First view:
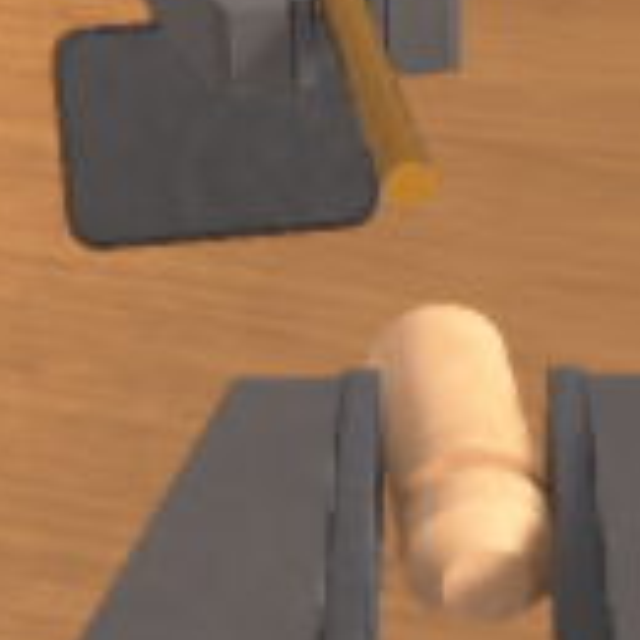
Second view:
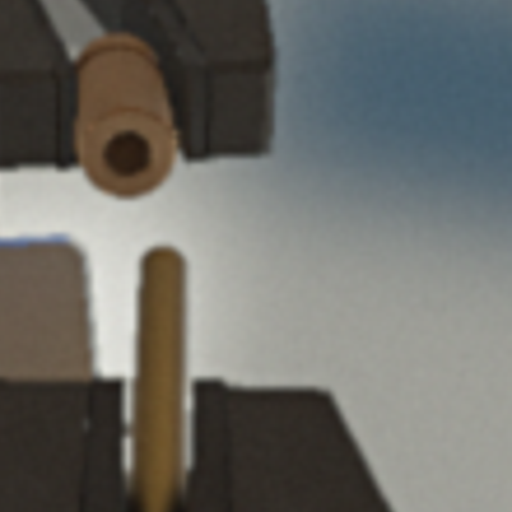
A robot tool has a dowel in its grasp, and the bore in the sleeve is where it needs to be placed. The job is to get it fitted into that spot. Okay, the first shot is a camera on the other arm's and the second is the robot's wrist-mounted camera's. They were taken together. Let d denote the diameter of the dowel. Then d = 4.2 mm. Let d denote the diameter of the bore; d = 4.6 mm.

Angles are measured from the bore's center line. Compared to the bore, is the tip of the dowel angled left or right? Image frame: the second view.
Right.

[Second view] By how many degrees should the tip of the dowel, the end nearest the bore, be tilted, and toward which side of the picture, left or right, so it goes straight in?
6° to the left

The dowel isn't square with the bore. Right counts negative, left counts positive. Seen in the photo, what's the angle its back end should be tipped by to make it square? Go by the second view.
-6°

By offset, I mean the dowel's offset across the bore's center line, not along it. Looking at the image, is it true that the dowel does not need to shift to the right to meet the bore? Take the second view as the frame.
Yes

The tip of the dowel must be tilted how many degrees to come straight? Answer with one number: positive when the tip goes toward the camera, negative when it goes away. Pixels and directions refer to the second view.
-4°

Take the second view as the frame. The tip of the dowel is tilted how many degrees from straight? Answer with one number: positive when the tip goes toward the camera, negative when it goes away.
+4°
